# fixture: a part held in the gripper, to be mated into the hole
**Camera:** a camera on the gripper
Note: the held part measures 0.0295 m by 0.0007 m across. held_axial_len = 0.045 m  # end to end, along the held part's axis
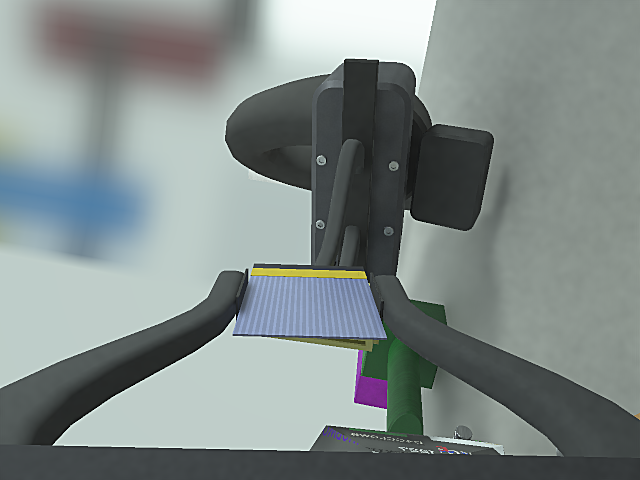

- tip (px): (308, 266)
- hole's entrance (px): (316, 337)
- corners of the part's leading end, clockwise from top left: (256, 263), (361, 266), (360, 269), (256, 266)
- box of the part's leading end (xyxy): [256, 263, 361, 269]
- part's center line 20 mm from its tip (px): (309, 292)
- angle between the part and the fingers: 0°
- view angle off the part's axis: 18°
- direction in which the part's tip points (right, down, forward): [-0.02, -0.24, 0.97]
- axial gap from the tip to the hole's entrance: 5.6 mm
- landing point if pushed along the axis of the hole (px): (312, 256)
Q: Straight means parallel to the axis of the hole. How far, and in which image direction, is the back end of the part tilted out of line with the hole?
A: 8° to the right
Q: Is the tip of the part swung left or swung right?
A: It's swung left.
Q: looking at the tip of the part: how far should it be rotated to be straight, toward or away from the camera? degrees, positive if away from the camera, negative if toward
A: -17°
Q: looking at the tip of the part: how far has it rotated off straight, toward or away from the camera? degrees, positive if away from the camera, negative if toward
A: +17°
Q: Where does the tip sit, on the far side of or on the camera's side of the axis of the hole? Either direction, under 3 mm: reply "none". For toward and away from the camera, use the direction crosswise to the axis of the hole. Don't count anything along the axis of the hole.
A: camera's side
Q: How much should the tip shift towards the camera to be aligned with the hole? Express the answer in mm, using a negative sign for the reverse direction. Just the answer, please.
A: -27.2
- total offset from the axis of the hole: 28.6 mm
